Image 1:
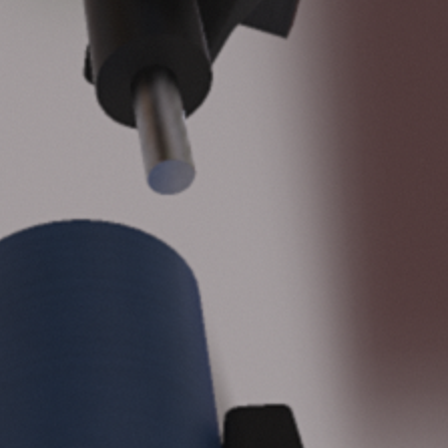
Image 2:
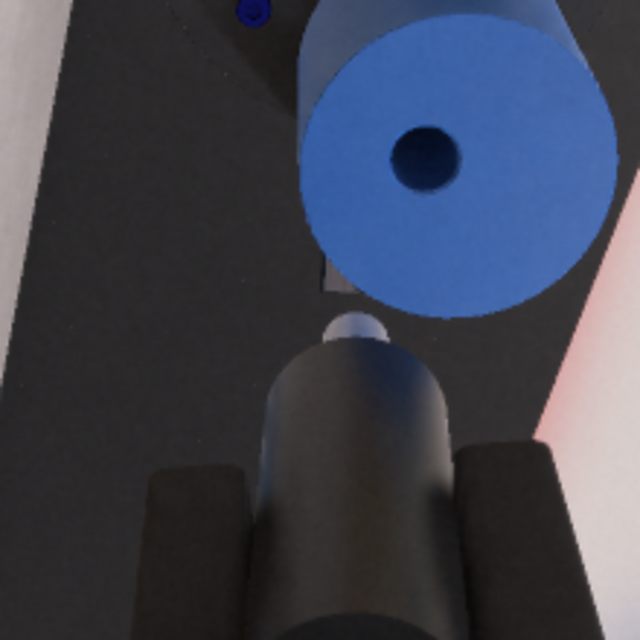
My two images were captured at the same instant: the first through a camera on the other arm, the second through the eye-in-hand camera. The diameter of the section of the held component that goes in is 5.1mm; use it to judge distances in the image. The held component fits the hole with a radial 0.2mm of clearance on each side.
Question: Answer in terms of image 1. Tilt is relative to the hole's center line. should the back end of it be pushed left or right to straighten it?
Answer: right
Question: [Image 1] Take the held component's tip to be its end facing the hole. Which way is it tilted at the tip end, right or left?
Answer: right
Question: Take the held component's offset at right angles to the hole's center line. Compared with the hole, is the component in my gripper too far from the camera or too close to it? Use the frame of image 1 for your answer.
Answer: It's too close to the camera.
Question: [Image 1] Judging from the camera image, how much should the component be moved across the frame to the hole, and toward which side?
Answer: 11.7 mm toward the left
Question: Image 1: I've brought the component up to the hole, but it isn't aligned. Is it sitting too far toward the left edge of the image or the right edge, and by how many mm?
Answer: The right edge, 11.7 mm
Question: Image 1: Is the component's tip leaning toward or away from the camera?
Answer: It's leaning away from the camera.
